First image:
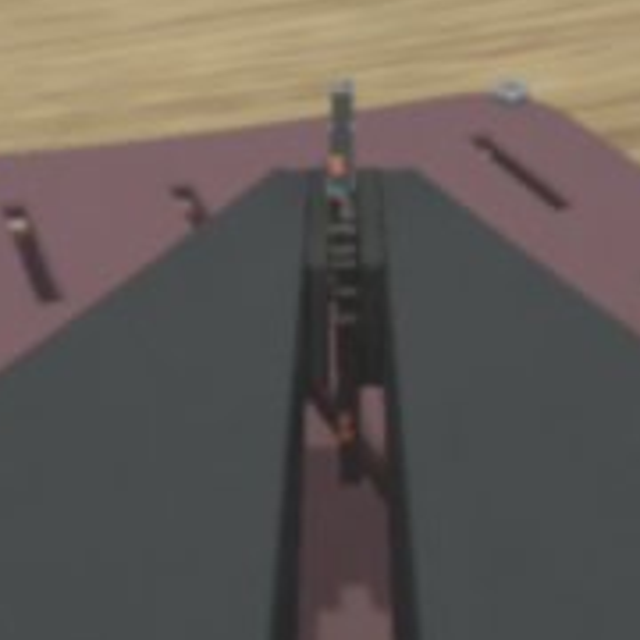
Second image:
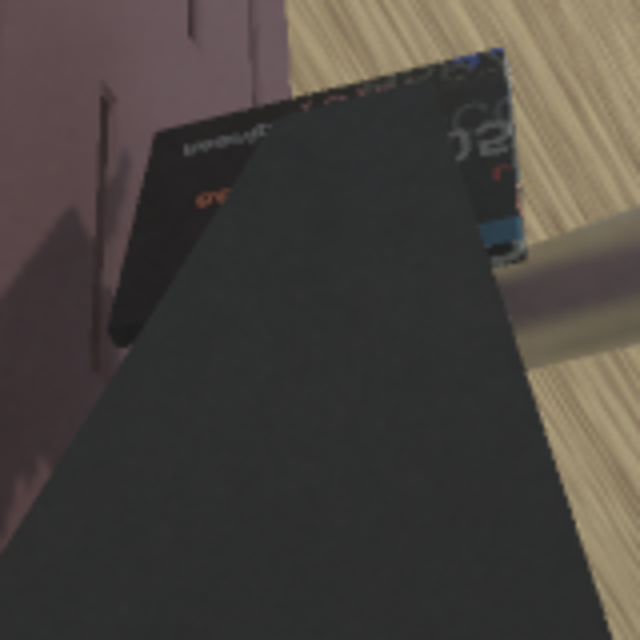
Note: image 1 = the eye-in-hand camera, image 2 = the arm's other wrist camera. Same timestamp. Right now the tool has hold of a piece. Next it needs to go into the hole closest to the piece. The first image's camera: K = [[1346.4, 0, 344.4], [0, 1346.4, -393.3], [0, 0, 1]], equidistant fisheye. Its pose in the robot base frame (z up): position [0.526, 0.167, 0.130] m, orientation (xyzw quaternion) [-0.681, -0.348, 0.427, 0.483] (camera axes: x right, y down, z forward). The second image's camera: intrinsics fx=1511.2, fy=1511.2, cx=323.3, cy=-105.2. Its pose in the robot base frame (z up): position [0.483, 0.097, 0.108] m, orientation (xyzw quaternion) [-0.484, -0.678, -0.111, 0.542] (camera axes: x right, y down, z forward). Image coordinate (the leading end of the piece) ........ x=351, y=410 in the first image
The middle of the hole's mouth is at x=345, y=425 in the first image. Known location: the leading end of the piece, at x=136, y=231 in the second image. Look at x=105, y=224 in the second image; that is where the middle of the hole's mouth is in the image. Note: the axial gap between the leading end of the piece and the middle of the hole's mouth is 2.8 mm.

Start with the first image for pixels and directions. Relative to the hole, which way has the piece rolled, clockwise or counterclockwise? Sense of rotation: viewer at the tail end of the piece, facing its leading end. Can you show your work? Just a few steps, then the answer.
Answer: Across its leading end, its midline runs from x=340, y=411 to x=362, y=410
Matched to the hole, that would run from x=341, y=413 to x=361, y=408
So it's rolled about 23° clockwise
Answer: Clockwise

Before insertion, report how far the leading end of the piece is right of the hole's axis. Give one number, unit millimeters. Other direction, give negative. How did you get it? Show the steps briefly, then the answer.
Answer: Leading end at x=351, y=410, hole at x=345, y=425
Gap along the axis ≈ 2.8 mm
Pushed straight in, it lands at x=350, y=431
Its miss has a component of 4.9 px right
Scale that way ≈ 10.16 px/mm
Offset = 4.9 / 10.16 = 0.5 mm
Answer: +0.5

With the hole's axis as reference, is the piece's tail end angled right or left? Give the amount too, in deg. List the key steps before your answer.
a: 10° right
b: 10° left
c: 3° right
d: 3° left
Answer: Leading end at x=351, y=410
30 mm back along its center line: x=341, y=148
If it were straight, that would be at x=360, y=148
The difference has a component of 18.3 px left
At about 11.23 px/mm, that's 18.3 / 11.23 = 1.6 mm
Its tail end leans asin(1.6 / 30) = 3° that way, so its leading end points right
Answer: d

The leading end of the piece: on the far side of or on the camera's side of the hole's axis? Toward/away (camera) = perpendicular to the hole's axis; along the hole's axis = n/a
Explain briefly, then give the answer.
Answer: The first image: leading end at x=351, y=410, hole at x=345, y=425
The second image: leading end at x=136, y=231, hole at x=105, y=224
Let g be the gap along the axis, d the offset away from the first image's camera, and s the offset to the right in the first image
s ≈ 0.5 mm
In the first image it looks 1.5 mm out along the axis: 0.79 g + 0.62 d = 1.5
In the second image it looks 1.1 mm across the axis (down is positive): -0.6 d + 0.8 s = 1.1
Solving: g = 2.8 mm, d = -1.2 mm
Answer: Camera's side

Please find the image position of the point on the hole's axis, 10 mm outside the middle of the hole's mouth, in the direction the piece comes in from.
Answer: x=348, y=346

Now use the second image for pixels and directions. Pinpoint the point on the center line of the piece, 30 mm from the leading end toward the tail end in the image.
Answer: x=489, y=150

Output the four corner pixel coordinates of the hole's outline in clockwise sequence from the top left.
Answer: x=104, y=88, x=116, y=103, x=106, y=375, x=92, y=362

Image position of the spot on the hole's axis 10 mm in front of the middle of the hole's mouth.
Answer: x=219, y=203

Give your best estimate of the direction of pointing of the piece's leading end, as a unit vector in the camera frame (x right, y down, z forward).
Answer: [-0.95, 0.26, 0.20]

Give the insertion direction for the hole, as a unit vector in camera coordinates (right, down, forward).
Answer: [-0.96, 0.21, 0.17]

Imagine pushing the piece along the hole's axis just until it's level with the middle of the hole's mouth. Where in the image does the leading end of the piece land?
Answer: x=104, y=237

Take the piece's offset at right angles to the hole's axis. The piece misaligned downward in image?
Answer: Yes

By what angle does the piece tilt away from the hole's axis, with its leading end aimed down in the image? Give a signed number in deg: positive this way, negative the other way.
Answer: +3

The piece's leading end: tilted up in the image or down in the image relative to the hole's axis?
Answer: Down
